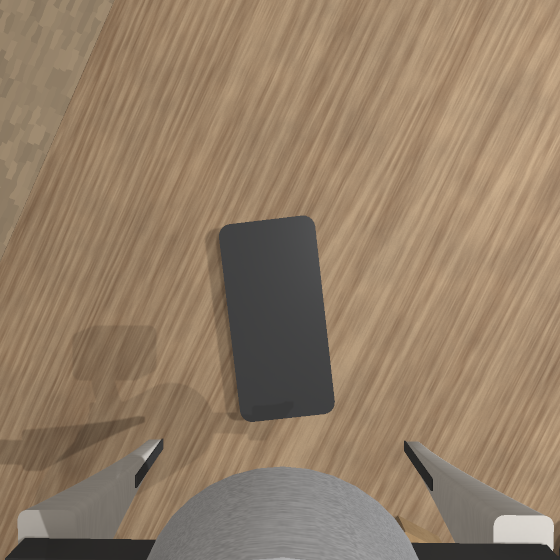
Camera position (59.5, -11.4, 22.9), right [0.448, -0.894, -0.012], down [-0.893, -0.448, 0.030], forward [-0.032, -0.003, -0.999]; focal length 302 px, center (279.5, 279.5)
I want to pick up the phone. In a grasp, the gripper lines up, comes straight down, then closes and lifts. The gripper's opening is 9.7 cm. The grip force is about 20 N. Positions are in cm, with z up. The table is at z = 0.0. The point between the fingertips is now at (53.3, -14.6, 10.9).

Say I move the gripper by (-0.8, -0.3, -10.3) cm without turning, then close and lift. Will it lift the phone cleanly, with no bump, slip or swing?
Yes.

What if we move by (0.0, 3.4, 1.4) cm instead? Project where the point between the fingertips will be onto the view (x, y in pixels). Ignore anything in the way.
(197, 423)

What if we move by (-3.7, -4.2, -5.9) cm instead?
(317, 473)

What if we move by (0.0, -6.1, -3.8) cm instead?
(385, 454)

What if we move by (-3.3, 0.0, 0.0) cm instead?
(246, 516)

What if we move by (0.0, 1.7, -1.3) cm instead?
(249, 410)

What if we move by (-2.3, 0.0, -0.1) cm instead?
(258, 491)

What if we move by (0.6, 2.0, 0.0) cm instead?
(246, 408)
